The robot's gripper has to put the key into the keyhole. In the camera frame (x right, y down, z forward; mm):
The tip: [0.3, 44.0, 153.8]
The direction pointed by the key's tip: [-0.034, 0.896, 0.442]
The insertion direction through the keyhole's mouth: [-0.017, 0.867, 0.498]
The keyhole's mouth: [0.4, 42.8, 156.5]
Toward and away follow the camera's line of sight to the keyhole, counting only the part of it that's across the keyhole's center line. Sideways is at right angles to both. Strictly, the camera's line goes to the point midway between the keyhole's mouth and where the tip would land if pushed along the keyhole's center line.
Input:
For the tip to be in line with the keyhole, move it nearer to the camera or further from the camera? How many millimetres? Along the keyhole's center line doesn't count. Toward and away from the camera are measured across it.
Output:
Further, 3.0 mm
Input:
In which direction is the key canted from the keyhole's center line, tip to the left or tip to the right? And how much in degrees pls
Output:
Left, 1°
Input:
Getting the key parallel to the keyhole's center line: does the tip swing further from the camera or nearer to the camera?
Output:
Further
